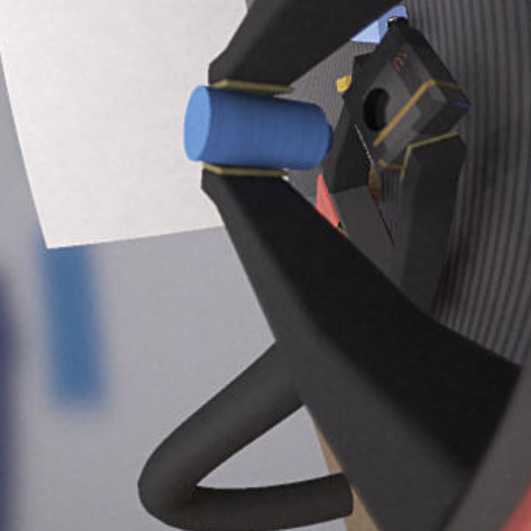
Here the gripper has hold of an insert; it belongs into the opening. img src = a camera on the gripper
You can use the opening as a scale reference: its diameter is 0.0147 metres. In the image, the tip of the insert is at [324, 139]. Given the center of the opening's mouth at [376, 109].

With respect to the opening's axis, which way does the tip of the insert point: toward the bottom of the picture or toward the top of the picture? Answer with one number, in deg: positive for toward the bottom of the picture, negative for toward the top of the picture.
3
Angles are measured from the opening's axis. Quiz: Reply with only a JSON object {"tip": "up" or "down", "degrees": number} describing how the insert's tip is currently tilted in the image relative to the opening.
{"tip": "down", "degrees": 3}
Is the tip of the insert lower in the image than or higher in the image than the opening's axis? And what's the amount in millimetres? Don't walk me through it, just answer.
11.0 mm lower
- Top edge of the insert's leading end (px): [326, 122]
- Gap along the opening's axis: 21.9 mm
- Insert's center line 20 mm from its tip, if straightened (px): [267, 135]
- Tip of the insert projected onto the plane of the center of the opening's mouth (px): [376, 143]
